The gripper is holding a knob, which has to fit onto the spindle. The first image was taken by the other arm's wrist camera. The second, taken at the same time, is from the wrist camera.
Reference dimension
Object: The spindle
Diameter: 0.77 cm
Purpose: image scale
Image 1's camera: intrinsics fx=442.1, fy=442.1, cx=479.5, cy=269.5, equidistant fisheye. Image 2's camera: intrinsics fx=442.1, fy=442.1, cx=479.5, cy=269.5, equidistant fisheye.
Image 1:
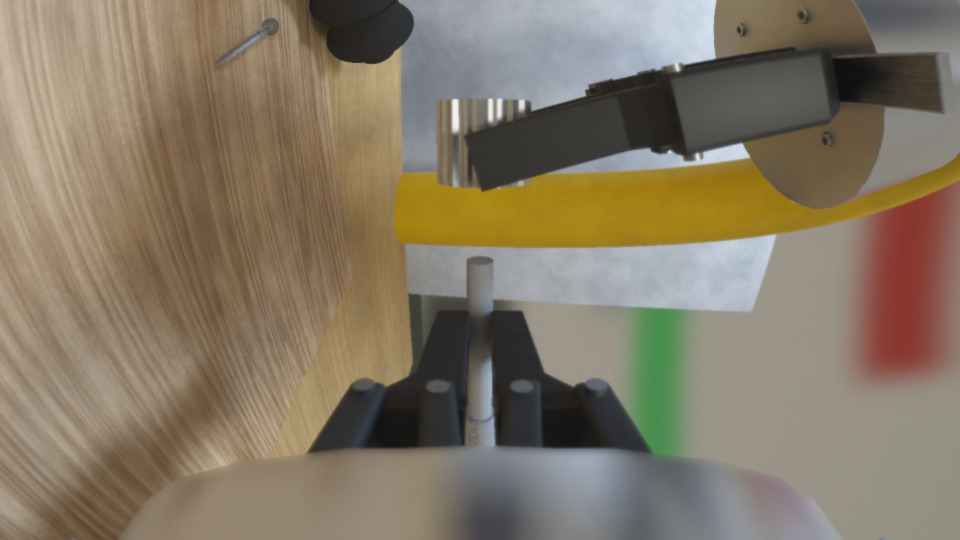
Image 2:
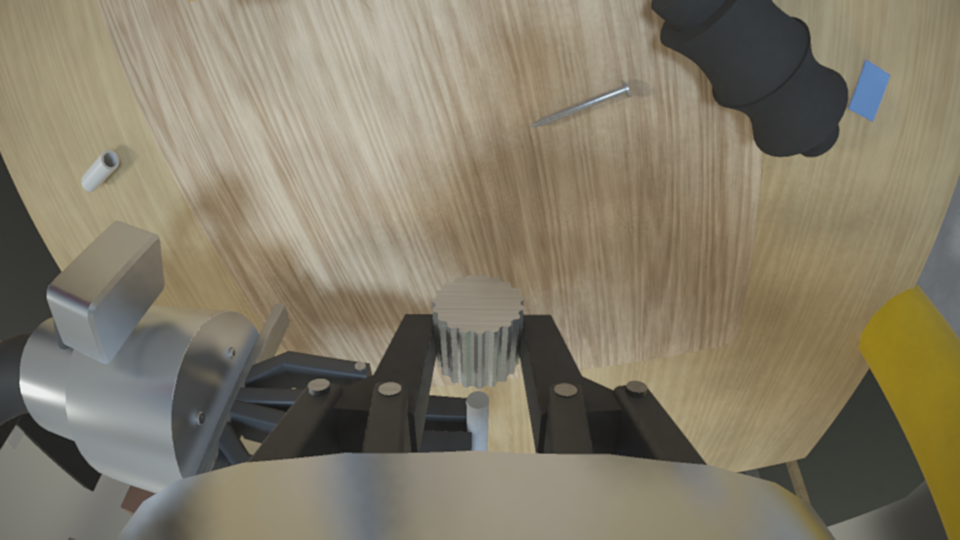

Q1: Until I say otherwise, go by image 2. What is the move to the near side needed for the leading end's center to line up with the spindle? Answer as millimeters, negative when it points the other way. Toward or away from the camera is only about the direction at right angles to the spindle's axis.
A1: -1
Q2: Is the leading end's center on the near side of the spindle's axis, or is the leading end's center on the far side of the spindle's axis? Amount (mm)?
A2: near side, 1 mm
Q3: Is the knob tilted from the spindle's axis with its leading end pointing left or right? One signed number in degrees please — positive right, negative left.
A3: 0
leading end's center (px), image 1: [483, 181]
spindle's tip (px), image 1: [479, 260]
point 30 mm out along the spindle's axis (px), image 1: [479, 153]
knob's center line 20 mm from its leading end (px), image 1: [484, 107]
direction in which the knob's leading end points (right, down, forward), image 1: [0.00, 0.94, 0.34]
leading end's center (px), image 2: [477, 357]
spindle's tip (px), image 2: [478, 399]
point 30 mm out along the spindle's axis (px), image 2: [478, 337]
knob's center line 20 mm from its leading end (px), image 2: [478, 306]
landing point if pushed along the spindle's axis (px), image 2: [477, 402]
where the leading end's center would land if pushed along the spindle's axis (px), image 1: [483, 260]
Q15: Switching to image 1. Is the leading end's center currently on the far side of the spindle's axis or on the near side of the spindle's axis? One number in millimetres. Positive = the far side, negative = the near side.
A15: 0
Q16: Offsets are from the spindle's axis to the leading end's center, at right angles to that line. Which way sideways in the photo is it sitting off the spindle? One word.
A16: right
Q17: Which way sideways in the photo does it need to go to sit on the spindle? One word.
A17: left
